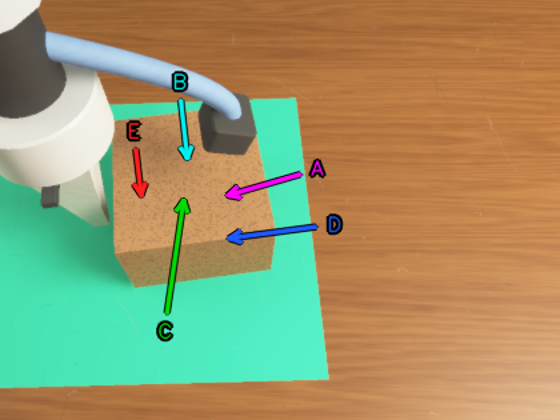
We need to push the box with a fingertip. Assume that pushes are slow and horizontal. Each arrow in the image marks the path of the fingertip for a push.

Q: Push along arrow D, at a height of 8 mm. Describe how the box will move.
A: It slides, and turns clockwise by about 10° (seen from above).
